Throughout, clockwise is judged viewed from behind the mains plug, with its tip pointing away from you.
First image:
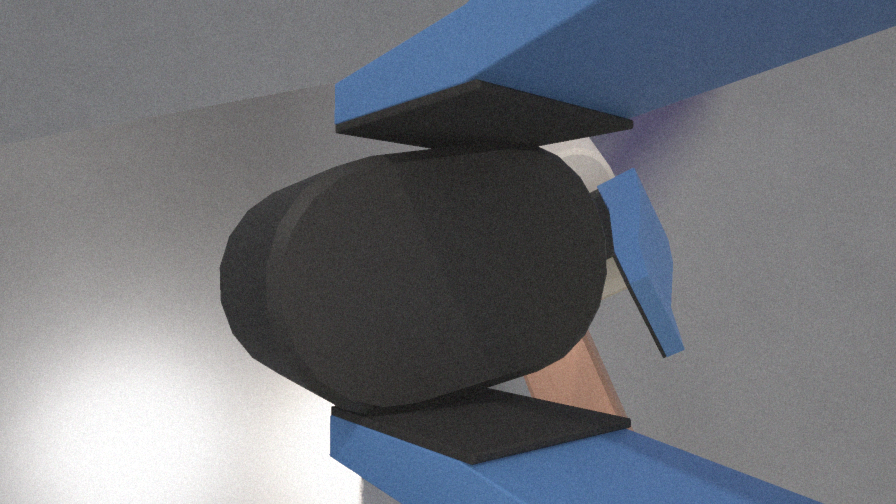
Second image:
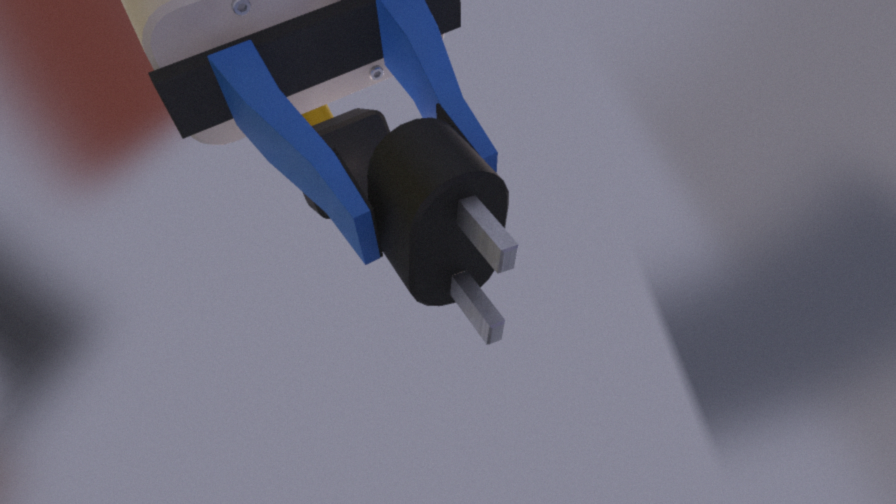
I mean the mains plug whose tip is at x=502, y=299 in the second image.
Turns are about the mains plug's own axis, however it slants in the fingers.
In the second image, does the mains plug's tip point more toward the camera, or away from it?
Toward

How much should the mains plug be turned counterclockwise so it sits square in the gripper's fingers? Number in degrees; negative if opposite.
-11
